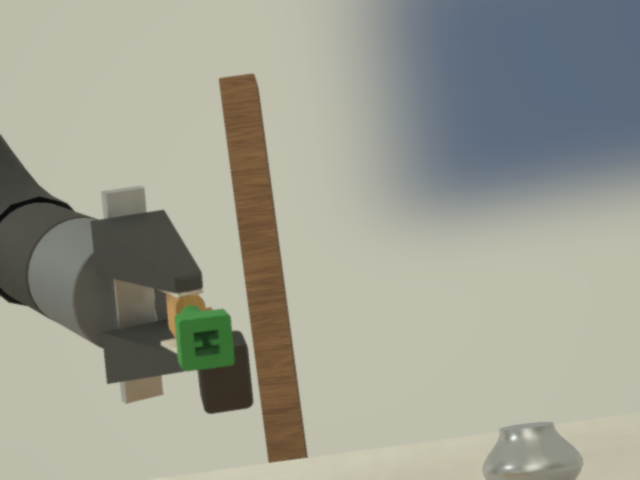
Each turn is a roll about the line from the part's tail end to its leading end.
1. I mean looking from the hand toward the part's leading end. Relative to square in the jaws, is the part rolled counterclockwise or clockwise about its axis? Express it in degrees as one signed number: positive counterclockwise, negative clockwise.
0.2

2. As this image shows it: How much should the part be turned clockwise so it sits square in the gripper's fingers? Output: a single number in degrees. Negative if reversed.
-0.2

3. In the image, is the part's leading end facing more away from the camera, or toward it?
toward
